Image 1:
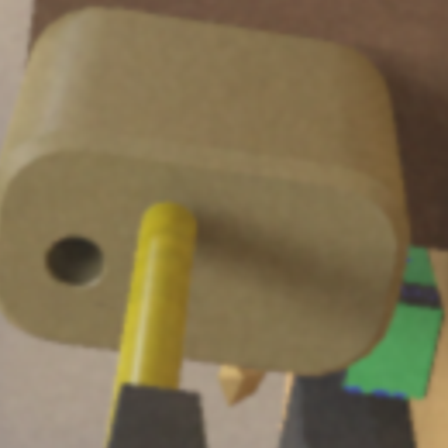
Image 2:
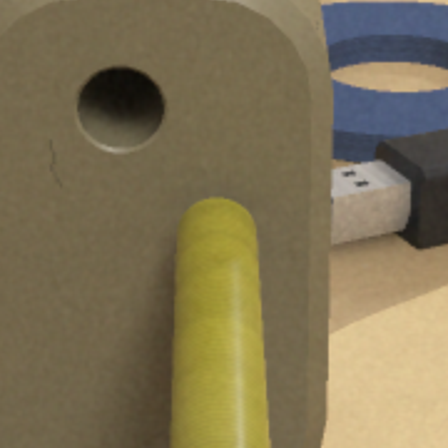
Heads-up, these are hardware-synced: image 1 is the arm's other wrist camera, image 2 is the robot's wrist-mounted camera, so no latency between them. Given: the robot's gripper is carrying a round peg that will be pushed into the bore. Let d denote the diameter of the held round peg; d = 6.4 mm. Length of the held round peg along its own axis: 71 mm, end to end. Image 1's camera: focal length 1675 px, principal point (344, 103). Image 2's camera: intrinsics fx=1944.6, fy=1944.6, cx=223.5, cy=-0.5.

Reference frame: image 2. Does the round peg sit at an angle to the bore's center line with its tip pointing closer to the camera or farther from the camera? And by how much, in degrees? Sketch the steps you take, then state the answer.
If it were straight, the round peg would be seen about 26° from end-on
It's seen about 25° from end-on
Its tail end leans 26 - 25 = 1° closer to the camera, so its tip points farther from the camera
Final answer: 1° farther
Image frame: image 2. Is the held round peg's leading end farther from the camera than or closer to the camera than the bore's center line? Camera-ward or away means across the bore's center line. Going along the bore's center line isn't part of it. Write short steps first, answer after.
Image 2: tip at (216, 234), bore at (120, 109)
Image 1: tip at (168, 226), bore at (75, 262)
Let g be the gap along the axis, d the offset away from image 2's camera, and s the offset to the right in image 2
s ≈ 8.2 mm
In image 2 it looks 8.8 mm out along the axis: 0.38 g + 0.92 d - 0.07 s = 8.8
In image 1 it looks -6.0 mm out along the axis: 0.53 g + 0.02 d - 0.85 s = -6.0
Solving: g = 1.5 mm, d = 9.6 mm
Final answer: Farther
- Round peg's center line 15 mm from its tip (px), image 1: (159, 294)
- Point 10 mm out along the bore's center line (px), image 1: (66, 309)
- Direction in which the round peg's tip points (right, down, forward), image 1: [-0.03, -0.43, 0.90]
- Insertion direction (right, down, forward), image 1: [-0.04, -0.44, 0.90]
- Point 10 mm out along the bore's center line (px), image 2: (113, 160)
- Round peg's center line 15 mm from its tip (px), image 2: (218, 322)
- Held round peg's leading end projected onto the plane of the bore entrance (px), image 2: (216, 226)
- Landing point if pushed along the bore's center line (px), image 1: (169, 219)
